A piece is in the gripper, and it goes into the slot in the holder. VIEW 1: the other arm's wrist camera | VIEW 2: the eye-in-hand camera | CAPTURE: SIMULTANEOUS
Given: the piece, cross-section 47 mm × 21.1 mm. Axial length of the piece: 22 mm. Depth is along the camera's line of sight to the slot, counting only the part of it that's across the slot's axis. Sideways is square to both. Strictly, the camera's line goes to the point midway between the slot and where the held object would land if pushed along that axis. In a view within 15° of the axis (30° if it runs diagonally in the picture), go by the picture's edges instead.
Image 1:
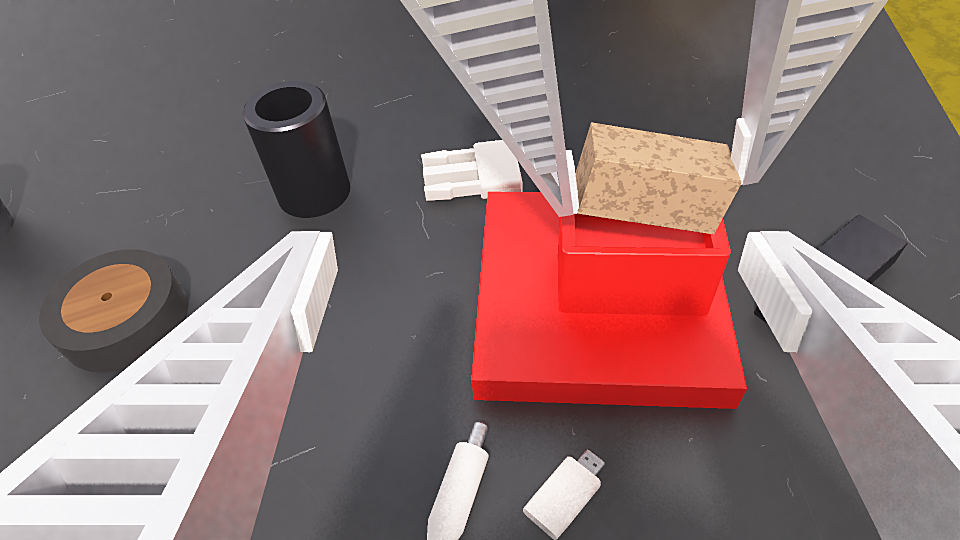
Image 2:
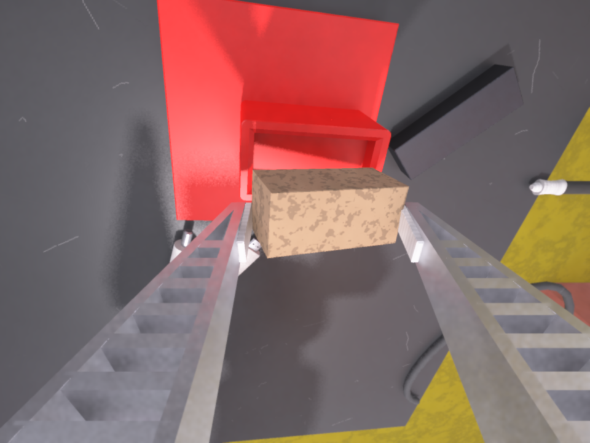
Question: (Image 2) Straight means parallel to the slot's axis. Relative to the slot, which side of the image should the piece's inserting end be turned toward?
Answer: Right
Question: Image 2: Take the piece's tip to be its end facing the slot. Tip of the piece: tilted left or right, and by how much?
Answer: Left by 12°
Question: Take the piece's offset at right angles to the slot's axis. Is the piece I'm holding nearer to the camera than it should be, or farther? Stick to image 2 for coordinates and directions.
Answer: It's farther than it should be.
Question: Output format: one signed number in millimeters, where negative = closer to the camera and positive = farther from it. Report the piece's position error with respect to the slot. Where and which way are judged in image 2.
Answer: 4
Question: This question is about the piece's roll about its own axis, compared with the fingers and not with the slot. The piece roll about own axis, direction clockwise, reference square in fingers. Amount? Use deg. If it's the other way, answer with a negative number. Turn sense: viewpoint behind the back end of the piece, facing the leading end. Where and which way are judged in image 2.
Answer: 5
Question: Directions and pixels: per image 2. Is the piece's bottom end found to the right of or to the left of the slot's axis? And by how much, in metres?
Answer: left, 0.005 m
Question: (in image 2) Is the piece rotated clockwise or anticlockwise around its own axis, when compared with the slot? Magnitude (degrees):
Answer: 0°
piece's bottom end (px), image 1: [642, 204]
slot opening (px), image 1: [641, 220]
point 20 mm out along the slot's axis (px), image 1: [649, 180]
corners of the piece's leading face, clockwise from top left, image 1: [574, 176], [702, 196], [713, 234], [577, 213]
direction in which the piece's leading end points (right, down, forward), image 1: [-0.14, 0.70, 0.70]
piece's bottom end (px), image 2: [313, 195]
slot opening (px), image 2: [314, 166]
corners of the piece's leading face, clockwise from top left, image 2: [252, 169], [372, 167], [362, 217], [250, 226]
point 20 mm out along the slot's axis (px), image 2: [325, 187]
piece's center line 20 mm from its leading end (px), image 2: [337, 218]
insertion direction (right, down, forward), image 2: [-0.15, -0.52, 0.84]
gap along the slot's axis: 0.014 m
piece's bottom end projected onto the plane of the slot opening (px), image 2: [306, 180]
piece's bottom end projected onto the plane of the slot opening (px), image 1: [636, 232]
